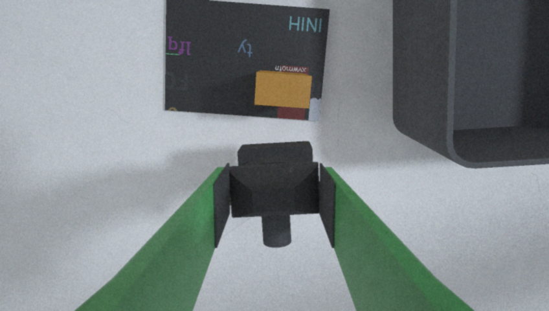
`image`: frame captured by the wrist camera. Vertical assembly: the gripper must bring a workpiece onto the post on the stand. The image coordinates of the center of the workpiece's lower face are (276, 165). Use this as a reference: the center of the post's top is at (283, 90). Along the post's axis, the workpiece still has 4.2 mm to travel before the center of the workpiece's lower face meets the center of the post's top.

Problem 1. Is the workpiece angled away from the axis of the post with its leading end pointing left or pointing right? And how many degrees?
right, 1°
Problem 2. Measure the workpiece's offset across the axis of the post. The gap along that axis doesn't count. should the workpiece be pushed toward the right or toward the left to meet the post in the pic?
toward the right
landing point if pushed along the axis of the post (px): (276, 163)
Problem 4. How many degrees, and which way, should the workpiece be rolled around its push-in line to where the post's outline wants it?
8° clockwise.
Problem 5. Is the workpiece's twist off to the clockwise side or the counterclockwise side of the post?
counterclockwise
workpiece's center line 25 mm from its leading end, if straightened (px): (276, 181)
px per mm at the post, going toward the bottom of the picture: 2.3
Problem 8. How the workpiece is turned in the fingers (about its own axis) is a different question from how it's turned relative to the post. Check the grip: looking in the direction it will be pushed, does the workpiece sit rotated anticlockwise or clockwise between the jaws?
It sits rotated anticlockwise between the jaws.
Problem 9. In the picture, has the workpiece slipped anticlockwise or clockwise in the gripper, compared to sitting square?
anticlockwise
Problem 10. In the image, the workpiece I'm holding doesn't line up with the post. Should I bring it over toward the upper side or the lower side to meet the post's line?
upper
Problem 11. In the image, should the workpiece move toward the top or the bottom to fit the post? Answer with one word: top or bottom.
top
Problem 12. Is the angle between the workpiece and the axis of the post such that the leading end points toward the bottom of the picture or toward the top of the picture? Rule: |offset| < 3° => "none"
none
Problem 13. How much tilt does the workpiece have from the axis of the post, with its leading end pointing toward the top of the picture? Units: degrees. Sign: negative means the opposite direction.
-2
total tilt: 3°
